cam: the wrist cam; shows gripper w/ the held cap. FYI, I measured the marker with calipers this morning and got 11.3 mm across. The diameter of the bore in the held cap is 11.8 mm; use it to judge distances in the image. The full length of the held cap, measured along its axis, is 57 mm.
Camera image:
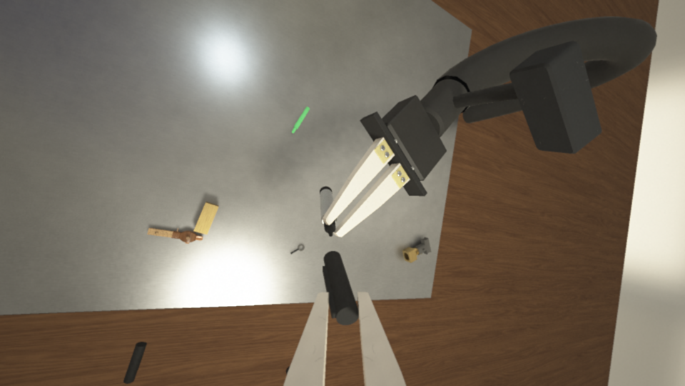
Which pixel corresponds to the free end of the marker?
(330, 234)

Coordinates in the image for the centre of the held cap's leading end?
(332, 258)

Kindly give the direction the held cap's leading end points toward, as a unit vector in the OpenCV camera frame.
[-0.18, -0.36, 0.92]

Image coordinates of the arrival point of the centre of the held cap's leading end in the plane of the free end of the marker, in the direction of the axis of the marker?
(330, 244)

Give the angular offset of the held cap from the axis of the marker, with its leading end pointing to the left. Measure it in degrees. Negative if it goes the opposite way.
+5

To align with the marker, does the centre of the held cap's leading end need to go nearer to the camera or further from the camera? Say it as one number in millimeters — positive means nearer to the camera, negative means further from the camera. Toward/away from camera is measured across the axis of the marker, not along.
+9
